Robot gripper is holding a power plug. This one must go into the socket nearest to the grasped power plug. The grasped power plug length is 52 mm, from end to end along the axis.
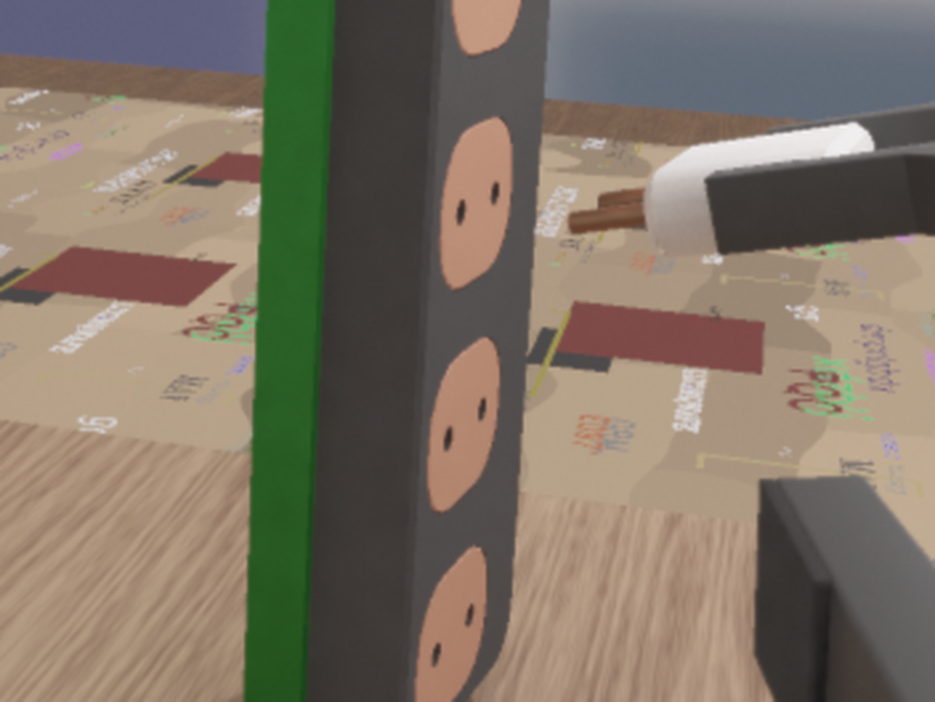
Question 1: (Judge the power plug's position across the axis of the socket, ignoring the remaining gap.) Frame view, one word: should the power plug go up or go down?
down

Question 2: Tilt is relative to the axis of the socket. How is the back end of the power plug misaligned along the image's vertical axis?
Tilted up

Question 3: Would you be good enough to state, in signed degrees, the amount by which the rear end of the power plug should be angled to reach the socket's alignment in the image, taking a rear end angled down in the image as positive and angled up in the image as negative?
+15°

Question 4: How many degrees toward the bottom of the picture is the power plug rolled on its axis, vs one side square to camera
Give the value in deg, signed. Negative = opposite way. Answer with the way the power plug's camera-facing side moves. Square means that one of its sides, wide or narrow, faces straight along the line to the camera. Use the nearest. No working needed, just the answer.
9

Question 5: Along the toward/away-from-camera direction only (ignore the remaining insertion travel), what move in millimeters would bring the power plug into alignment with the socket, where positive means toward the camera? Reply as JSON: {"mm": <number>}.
{"mm": 4.1}

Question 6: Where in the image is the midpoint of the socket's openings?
(478, 202)

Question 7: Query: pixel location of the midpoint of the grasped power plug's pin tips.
(585, 213)

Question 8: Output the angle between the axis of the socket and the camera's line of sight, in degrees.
71

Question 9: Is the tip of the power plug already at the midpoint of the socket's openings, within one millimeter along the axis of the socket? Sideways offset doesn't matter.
No

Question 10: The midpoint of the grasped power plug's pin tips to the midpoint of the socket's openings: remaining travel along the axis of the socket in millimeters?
20.4 mm

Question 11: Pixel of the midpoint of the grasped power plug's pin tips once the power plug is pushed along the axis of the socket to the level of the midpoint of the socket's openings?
(485, 199)
